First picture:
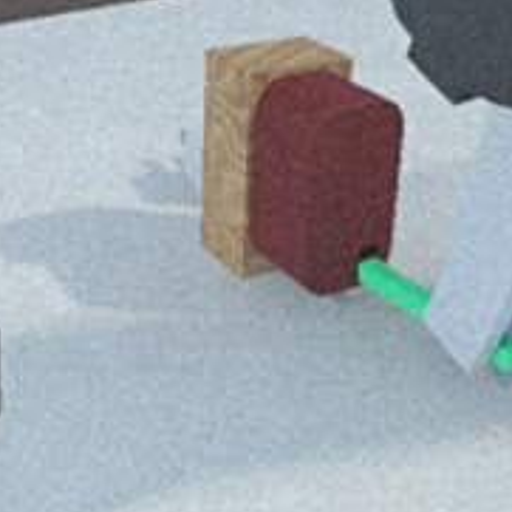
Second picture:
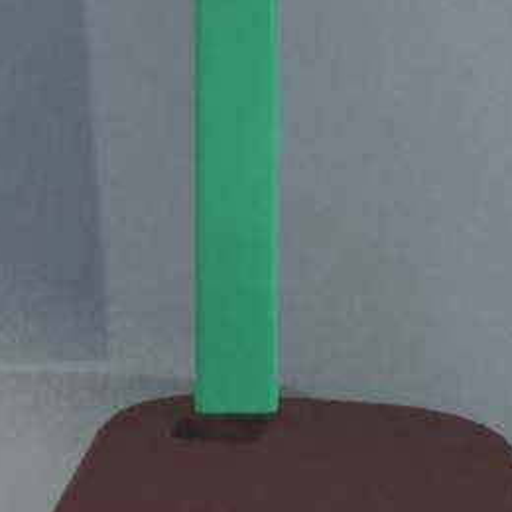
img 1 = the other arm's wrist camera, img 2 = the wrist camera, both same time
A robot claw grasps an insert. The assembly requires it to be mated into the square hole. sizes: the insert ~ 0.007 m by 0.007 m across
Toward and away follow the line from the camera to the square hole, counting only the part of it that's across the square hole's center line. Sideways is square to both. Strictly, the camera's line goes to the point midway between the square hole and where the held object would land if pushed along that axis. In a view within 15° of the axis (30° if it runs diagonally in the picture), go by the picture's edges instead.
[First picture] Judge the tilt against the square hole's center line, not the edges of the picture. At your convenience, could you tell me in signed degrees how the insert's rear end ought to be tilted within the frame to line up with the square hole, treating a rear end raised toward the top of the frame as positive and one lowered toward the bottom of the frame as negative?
-3°
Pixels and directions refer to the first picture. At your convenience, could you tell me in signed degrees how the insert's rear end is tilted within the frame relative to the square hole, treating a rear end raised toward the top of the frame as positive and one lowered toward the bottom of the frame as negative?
+3°
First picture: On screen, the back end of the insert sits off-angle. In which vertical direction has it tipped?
Up
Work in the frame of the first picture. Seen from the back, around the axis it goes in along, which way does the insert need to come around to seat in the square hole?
Clockwise
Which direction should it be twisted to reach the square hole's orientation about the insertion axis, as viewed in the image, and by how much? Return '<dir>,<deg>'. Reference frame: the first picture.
clockwise,6
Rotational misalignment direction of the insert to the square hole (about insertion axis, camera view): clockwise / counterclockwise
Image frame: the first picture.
counterclockwise
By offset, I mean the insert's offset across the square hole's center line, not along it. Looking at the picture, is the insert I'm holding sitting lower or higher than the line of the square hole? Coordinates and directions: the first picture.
lower
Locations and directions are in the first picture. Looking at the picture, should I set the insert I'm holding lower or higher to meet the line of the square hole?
higher
